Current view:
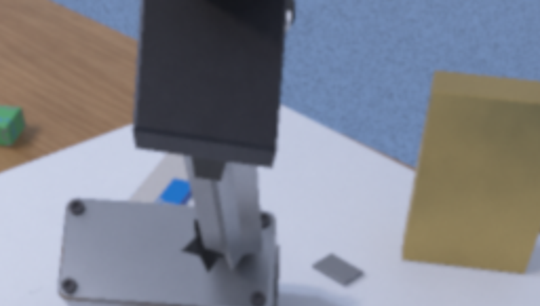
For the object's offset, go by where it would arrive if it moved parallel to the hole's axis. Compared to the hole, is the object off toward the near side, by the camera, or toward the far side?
Toward the near side, 2.9 mm.

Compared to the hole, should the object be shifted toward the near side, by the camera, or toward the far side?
Toward the far side, 2.9 mm.

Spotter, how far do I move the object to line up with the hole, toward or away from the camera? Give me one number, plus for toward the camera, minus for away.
-2.9 mm

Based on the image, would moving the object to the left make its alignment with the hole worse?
No

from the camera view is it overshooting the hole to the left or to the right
to the right

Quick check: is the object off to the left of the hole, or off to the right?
It's off to the right.
